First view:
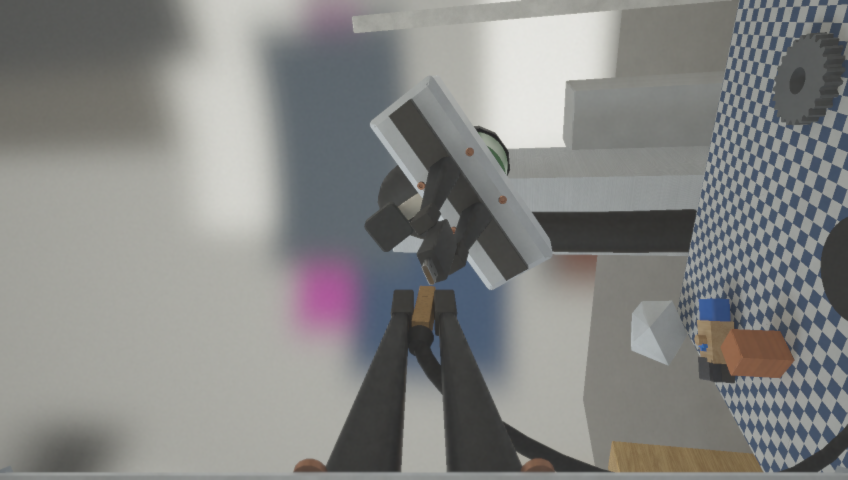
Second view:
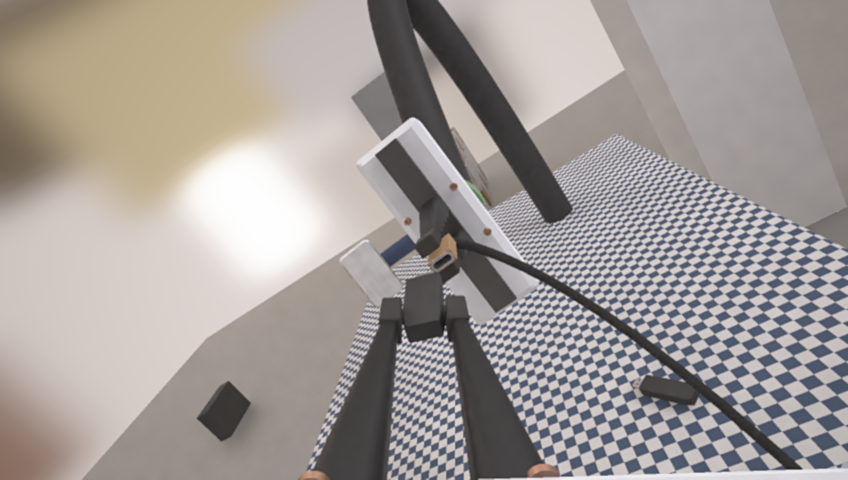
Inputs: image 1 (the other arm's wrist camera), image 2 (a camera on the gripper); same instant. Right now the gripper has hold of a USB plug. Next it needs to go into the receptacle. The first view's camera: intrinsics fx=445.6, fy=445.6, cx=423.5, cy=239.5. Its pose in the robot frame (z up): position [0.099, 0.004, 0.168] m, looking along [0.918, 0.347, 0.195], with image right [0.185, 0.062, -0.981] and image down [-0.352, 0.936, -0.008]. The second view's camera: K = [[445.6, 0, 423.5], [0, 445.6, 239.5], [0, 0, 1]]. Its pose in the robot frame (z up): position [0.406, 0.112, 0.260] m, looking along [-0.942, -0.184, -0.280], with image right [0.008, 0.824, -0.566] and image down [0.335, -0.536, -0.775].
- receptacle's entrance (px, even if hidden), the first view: (427, 299)
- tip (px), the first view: (428, 275)
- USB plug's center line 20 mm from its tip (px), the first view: (437, 252)
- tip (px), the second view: (424, 275)
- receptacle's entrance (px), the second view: (442, 261)
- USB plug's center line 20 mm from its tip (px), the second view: (424, 298)
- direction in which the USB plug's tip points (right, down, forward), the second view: [0.01, -0.35, 0.94]
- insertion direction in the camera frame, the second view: [0.04, -0.27, 0.96]
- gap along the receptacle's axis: 1.1 mm
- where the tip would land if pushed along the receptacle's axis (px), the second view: (424, 274)
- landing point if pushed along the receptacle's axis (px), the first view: (427, 276)
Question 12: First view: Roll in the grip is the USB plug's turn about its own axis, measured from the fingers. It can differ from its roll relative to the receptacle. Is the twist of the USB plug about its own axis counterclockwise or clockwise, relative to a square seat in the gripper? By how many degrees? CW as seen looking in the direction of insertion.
13 degrees counterclockwise
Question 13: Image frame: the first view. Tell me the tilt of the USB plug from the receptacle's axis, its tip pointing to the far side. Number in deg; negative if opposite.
2
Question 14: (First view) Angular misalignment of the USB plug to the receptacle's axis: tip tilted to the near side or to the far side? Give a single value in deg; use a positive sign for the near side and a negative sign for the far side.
-2
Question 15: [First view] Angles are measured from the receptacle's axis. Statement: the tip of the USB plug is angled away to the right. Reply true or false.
false
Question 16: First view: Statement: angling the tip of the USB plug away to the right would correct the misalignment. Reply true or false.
true
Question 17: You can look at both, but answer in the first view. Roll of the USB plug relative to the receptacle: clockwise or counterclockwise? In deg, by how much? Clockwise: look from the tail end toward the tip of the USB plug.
23 degrees clockwise
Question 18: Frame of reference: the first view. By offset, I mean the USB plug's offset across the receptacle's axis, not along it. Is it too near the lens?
Yes
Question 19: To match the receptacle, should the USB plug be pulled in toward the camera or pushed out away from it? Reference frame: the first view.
Pushed out
